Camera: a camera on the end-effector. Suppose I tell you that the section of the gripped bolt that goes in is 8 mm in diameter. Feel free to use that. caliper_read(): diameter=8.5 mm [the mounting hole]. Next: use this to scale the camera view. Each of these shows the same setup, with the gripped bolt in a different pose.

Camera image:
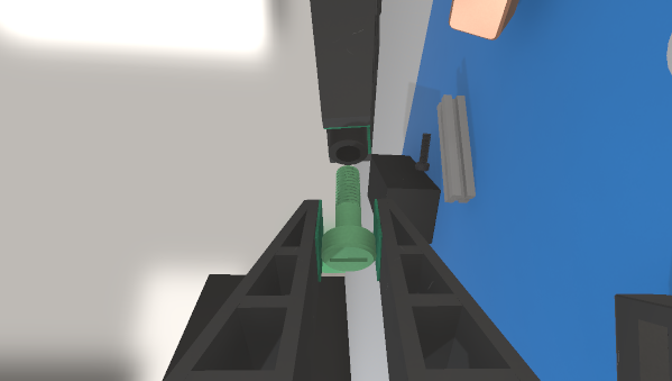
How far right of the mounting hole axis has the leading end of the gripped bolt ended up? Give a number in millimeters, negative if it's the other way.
-0.3
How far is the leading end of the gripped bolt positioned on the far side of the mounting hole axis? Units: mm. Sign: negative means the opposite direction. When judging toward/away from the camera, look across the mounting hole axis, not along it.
3.4
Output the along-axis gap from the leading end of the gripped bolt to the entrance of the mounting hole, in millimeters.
5.3 mm

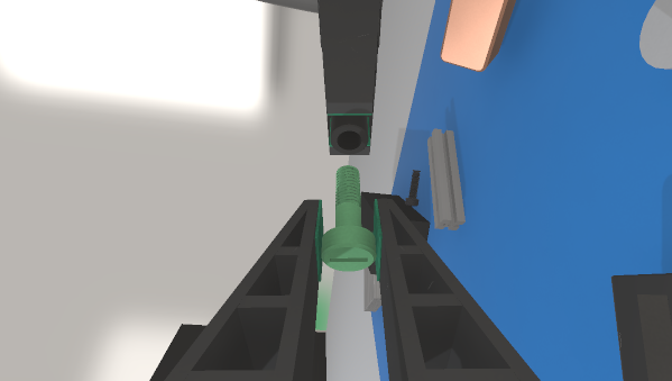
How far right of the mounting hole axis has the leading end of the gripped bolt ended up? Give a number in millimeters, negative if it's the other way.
-0.5
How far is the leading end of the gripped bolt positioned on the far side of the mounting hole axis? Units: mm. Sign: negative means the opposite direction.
4.3
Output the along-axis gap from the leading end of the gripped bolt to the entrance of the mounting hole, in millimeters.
11.3 mm
